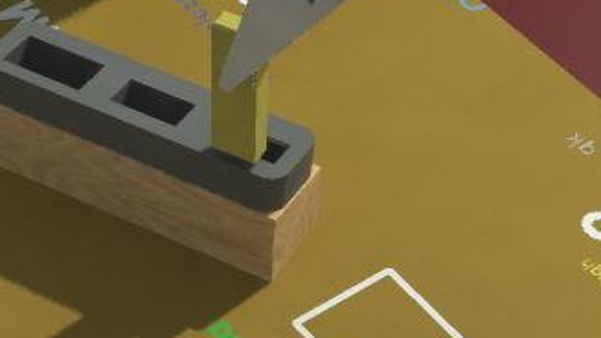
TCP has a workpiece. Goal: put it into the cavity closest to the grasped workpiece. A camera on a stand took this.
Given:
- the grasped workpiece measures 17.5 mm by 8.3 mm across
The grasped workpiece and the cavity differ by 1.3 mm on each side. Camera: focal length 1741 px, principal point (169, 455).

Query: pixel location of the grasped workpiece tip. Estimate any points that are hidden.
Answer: (238, 149)

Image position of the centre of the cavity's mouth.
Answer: (256, 144)

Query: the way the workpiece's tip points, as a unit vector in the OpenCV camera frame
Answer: [0.02, 0.58, 0.81]

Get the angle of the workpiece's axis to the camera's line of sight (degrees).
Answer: 46

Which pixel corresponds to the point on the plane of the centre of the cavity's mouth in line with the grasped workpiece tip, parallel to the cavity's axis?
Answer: (238, 154)

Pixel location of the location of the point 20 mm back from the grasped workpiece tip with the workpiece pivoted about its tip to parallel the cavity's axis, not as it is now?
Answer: (243, 104)

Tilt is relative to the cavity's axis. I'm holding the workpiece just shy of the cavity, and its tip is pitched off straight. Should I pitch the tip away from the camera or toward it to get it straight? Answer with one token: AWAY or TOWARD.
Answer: TOWARD

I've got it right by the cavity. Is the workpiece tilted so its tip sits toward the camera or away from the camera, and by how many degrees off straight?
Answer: Tip away from the camera, 6°

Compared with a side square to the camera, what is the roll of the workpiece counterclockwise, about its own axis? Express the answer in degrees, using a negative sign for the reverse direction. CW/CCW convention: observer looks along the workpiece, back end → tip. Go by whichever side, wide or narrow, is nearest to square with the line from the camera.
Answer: -29

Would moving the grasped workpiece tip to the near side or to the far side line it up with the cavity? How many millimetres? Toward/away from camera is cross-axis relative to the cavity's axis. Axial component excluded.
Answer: 7.0 mm to the far side

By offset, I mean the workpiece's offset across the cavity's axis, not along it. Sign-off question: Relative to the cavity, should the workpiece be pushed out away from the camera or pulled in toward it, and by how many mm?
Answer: Out away from the camera, 7.0 mm

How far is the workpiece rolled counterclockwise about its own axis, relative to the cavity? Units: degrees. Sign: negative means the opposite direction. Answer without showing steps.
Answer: 0

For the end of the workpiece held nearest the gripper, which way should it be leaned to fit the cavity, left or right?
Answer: right
